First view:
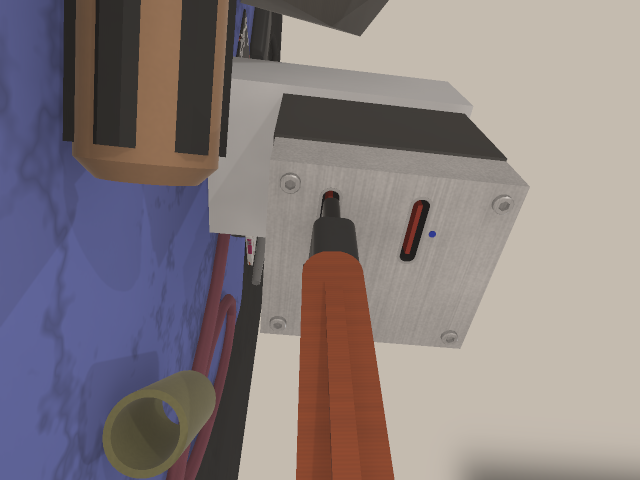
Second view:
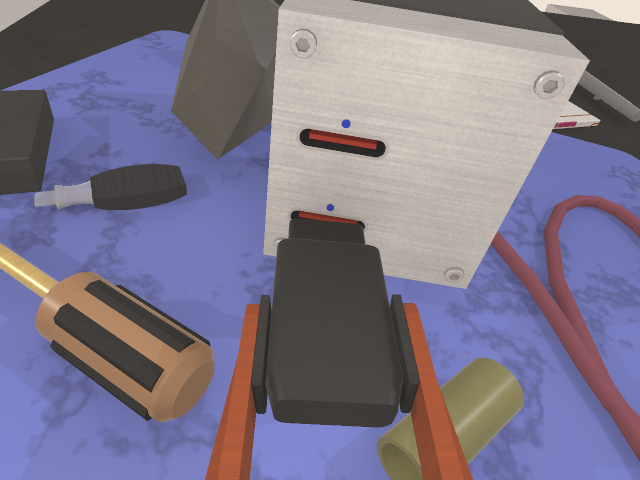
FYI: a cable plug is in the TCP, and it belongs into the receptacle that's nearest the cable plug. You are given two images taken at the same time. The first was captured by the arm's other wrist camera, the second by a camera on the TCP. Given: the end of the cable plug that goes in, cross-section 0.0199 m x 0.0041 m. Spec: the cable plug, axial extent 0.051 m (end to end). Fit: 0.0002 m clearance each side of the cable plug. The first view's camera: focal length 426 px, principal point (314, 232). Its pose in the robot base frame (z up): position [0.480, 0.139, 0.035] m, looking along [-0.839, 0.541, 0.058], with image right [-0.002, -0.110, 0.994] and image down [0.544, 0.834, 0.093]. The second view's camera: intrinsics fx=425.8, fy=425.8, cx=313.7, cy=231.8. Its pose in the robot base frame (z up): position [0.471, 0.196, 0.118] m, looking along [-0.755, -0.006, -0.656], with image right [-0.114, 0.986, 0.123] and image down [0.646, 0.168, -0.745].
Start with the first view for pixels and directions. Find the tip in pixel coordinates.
(327, 227)
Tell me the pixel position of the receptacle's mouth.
(327, 223)
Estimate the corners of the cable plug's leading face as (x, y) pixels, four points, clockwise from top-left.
(324, 196), (340, 197), (330, 254), (315, 253)
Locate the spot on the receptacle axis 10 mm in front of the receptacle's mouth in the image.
(328, 244)
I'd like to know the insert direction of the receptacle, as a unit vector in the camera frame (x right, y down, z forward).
[0.00, -0.54, 0.84]
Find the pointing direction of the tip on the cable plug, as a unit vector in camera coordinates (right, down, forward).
[0.00, -0.64, 0.77]
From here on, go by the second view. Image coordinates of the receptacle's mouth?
(327, 221)
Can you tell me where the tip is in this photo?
(326, 226)
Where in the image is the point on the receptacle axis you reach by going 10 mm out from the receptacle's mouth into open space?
(324, 246)
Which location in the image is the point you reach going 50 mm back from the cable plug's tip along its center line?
(335, 406)
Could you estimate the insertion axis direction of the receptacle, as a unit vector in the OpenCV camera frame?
[0.11, -0.65, 0.75]
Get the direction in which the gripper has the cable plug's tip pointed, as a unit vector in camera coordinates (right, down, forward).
[-0.01, -0.65, 0.76]
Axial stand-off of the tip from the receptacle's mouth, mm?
2.0 mm
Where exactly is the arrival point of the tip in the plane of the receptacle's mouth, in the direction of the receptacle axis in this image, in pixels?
(326, 221)
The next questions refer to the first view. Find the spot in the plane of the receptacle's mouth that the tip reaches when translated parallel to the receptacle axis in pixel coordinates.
(327, 223)
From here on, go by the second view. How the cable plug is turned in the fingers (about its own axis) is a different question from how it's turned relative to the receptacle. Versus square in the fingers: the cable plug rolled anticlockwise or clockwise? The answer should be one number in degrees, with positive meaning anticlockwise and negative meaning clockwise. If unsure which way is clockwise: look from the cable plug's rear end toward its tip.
-7
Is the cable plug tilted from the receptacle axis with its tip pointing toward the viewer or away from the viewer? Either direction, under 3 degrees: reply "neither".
neither
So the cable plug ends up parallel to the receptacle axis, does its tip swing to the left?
no
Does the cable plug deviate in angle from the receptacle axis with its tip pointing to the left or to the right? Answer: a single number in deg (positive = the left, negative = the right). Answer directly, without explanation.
7
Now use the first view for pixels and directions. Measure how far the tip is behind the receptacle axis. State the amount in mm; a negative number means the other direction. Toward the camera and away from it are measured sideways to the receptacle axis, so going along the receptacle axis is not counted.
-0.2
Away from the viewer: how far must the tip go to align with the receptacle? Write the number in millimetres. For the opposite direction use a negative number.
0.2
